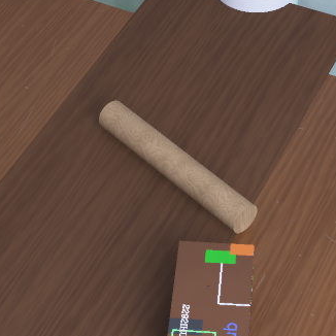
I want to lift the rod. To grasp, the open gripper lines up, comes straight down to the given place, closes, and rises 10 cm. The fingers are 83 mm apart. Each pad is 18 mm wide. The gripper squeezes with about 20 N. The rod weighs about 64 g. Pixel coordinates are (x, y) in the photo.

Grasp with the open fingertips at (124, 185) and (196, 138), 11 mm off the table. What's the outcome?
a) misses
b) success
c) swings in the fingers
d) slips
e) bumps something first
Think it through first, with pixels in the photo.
Way in: clear.
The fingers overlap it by 17 mm from their tips.
Width at the pads: 28 mm
Once gripped, the pads press on it head-on.
Weight: about 64 g
Center of mass: (174, 164), 12 mm horizontally from the middle of where it's gripped
The pads can hold that.
Answer: b
